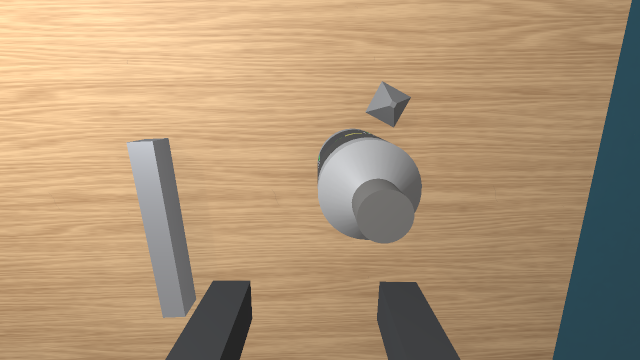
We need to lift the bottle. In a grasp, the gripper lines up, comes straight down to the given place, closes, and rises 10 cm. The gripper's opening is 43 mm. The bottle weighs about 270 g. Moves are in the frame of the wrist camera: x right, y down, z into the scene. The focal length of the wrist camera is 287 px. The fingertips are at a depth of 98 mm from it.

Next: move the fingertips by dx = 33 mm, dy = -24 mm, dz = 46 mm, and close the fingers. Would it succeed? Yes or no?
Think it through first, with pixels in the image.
Open fingertips: (339, 212) and (424, 213)
Their height above the table: 138 mm
Way in: clear.
The fingers overlap it by 6 mm from their tips.
Width at the pads: 27 mm
Once gripped, the pads press on it head-on.
Weight: about 270 g
Center of mass: (360, 176), 1 mm horizontally from the middle of where it's gripped
The pads can hold that.
Answer: Yes
